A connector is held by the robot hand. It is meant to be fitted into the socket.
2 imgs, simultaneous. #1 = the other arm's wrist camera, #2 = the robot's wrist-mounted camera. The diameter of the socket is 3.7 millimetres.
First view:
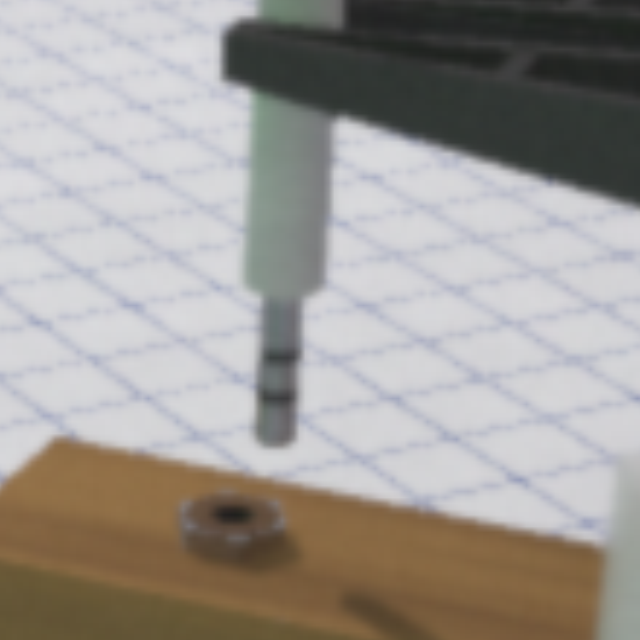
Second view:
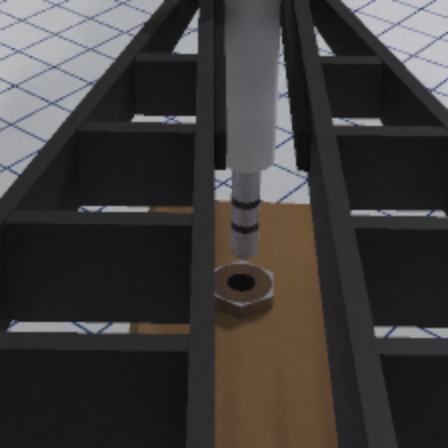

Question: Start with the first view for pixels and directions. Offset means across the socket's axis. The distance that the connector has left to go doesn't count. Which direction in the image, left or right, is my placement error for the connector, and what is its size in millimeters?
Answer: Right, 3.1 mm
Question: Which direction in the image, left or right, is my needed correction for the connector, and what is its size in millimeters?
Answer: Left, 3.1 mm
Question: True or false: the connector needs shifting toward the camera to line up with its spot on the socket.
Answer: False
